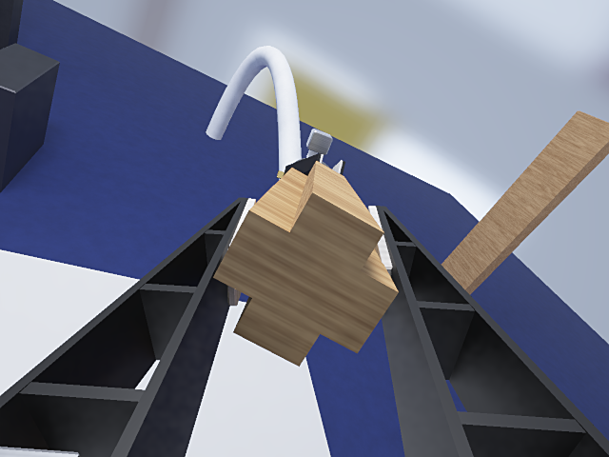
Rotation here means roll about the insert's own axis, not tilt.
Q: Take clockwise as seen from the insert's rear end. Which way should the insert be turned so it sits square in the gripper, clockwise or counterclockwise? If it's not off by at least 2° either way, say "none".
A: counterclockwise
